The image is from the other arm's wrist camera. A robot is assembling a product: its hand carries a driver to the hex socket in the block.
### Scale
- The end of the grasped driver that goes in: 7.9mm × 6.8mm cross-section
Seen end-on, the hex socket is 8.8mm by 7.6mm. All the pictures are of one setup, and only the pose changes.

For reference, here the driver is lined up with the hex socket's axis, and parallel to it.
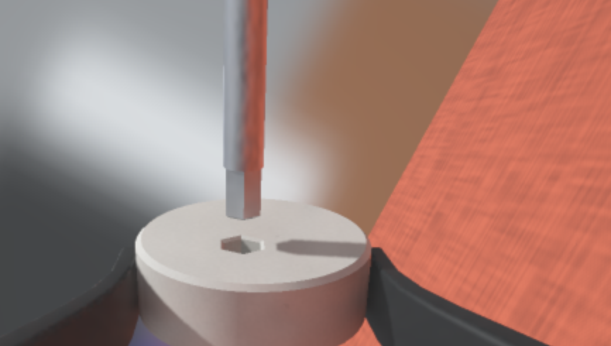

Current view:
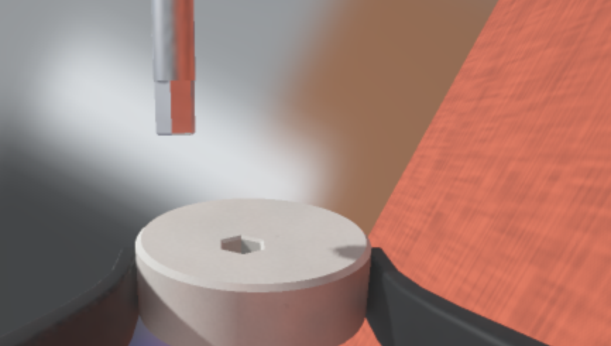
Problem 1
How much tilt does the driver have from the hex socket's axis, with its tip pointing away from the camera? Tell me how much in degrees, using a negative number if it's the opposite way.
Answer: -12.6

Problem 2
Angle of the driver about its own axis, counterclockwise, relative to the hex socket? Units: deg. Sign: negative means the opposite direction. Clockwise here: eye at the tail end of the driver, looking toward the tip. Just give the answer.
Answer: -9.0

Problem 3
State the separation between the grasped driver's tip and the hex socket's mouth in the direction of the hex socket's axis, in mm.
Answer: 22.5 mm

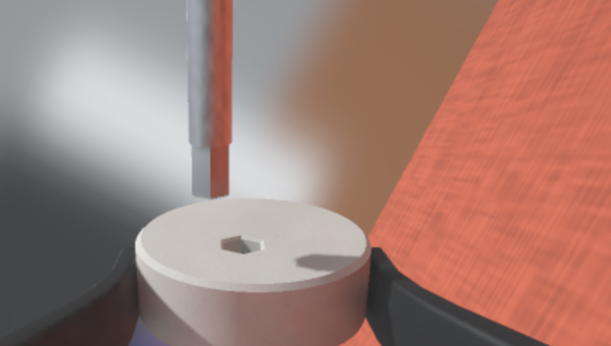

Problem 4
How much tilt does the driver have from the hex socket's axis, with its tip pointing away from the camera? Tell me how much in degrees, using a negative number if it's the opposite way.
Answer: 0.0

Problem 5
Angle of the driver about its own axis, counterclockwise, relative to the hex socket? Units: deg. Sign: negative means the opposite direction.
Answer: 0.0

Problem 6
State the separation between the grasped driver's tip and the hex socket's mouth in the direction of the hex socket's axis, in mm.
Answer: 12.8 mm

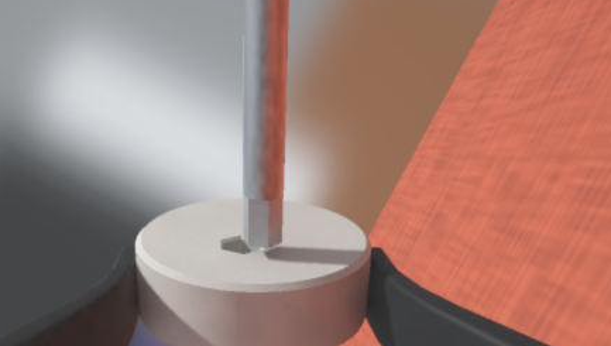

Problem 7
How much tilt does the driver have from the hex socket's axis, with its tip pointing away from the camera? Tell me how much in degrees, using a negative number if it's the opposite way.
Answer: -0.3

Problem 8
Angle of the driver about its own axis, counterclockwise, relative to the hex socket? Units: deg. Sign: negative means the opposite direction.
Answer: 11.7

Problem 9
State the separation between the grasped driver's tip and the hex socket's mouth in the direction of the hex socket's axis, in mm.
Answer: 2.3 mm

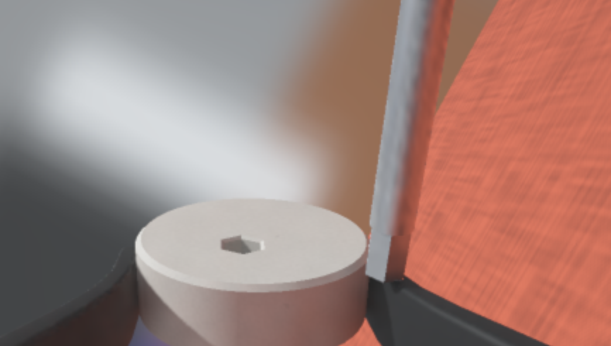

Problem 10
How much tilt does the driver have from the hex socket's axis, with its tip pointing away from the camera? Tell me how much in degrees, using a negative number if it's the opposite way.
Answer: 6.1

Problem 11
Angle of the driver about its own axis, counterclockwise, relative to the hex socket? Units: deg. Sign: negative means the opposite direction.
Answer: -13.0

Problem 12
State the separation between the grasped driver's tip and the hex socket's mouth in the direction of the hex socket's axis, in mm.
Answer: 0.5 mm

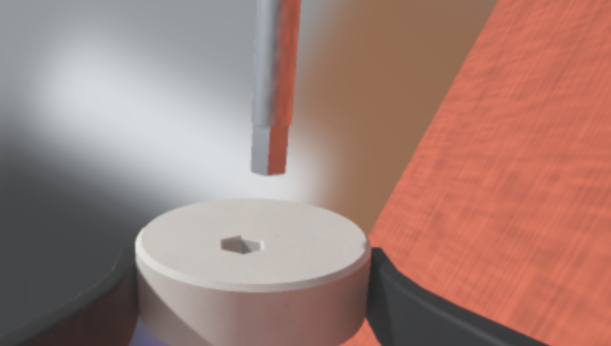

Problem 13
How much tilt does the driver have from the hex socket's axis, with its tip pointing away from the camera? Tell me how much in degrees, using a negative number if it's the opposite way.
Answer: 0.1

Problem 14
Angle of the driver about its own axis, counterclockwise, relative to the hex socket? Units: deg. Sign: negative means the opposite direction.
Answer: -7.2

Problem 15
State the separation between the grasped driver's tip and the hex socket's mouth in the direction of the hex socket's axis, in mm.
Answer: 14.7 mm

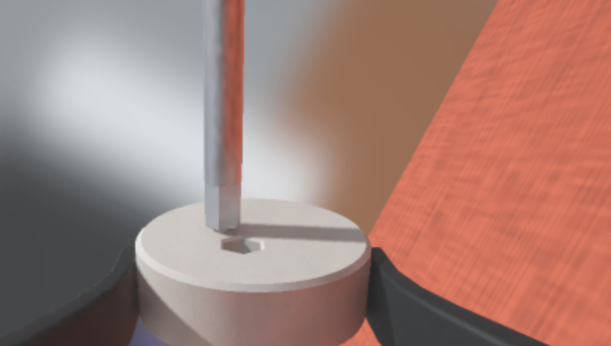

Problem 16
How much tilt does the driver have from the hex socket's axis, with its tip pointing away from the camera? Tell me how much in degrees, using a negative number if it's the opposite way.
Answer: 0.0

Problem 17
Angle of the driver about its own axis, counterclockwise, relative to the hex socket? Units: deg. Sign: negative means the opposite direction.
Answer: -14.1

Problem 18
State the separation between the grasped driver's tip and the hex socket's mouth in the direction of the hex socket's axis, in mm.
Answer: 0.8 mm

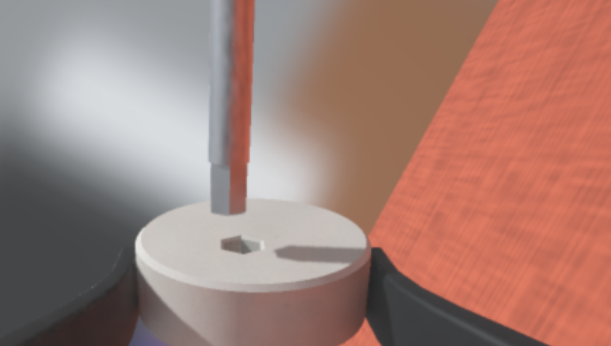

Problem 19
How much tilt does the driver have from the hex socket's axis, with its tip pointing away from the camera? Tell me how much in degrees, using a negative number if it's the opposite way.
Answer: -3.2

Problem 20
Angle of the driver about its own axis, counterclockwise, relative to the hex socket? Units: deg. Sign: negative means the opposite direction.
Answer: 2.3

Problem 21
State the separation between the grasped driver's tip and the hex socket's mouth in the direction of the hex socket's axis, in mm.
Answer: 8.2 mm
